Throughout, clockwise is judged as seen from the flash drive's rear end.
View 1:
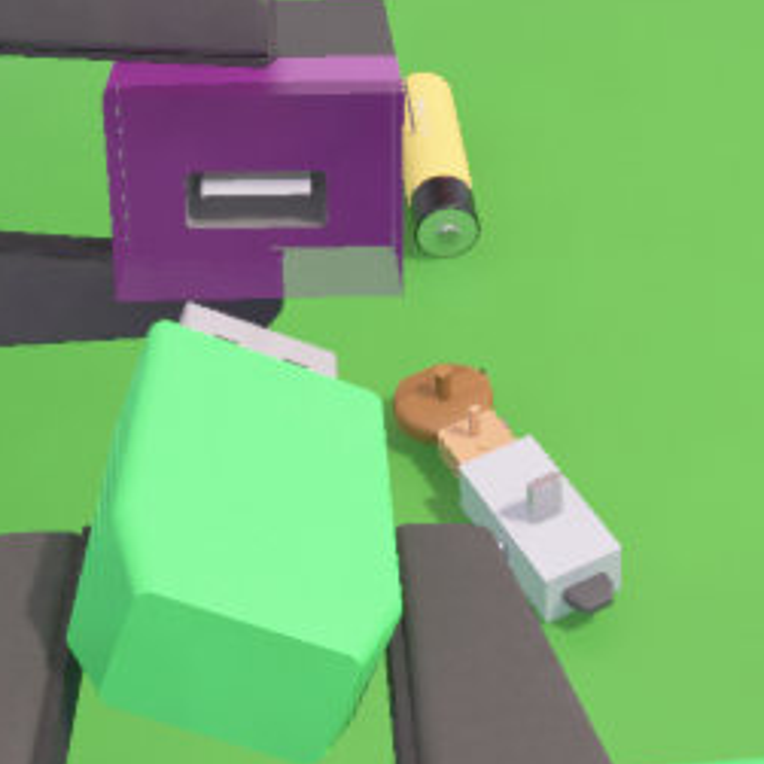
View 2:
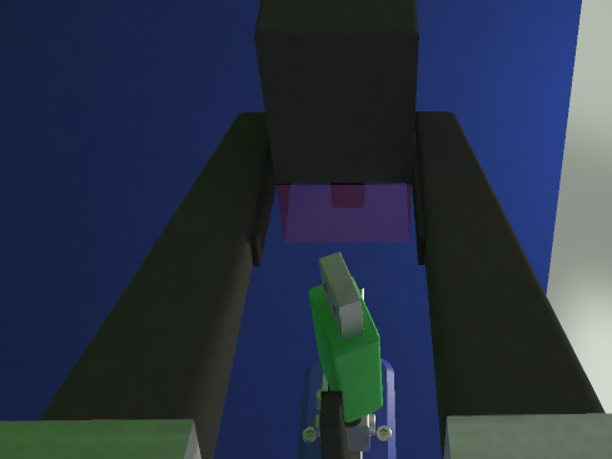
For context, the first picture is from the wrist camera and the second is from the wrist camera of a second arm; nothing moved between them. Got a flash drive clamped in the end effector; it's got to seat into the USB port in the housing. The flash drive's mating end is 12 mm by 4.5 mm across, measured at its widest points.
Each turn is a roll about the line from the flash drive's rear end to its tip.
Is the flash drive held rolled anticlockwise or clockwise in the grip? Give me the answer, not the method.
Clockwise
